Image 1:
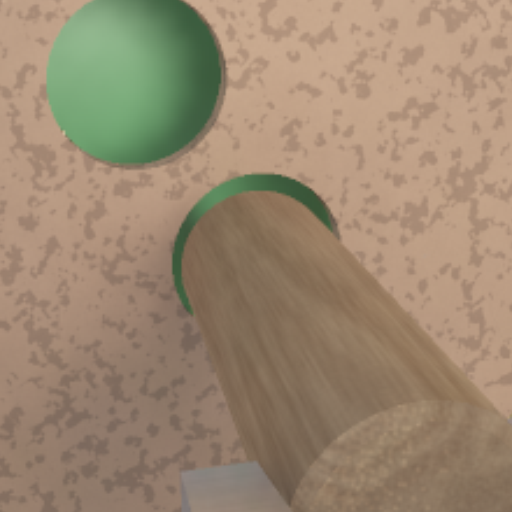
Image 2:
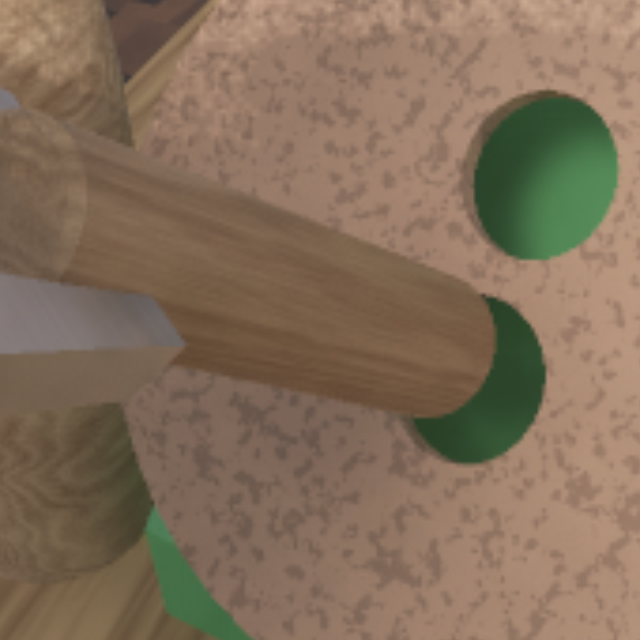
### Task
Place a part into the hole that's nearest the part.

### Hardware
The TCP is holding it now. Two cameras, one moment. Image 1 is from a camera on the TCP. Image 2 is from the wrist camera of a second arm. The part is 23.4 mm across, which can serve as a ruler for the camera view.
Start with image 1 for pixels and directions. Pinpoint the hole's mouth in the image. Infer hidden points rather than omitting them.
(258, 259)
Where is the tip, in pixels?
(255, 263)
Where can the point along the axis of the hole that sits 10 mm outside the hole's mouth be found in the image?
(273, 275)
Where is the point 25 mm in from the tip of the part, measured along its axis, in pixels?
(284, 310)
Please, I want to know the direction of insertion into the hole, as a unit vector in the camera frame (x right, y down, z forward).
[-0.03, -0.14, 0.99]
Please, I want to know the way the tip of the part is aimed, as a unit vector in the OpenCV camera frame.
[0.04, -0.14, 0.99]
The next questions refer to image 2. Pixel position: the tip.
(435, 346)
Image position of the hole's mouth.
(466, 378)
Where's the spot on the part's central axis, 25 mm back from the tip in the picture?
(347, 320)
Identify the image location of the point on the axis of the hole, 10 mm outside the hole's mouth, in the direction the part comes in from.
(438, 373)
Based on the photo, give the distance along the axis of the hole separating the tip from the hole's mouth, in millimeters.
11.7
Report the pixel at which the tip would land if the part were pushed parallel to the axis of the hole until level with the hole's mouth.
(468, 353)
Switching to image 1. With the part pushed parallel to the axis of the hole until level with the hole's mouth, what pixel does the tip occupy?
(239, 245)
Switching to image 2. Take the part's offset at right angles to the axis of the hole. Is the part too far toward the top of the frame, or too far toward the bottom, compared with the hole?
Too far toward the top
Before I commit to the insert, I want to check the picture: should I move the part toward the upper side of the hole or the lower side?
Move it toward the lower side in the picture.
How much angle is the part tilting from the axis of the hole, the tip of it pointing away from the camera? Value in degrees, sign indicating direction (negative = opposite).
-3
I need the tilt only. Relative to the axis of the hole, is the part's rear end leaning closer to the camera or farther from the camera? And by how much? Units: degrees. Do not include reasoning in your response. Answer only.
3° farther
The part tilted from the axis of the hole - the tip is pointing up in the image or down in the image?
Down
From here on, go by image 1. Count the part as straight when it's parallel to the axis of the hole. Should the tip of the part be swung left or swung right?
It should be swung left.
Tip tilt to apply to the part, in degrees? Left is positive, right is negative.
+4°
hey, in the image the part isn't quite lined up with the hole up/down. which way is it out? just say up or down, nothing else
up
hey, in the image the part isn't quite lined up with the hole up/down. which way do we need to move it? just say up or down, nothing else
down
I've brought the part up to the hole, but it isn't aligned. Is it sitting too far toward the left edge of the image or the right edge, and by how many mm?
The left edge, 3.4 mm
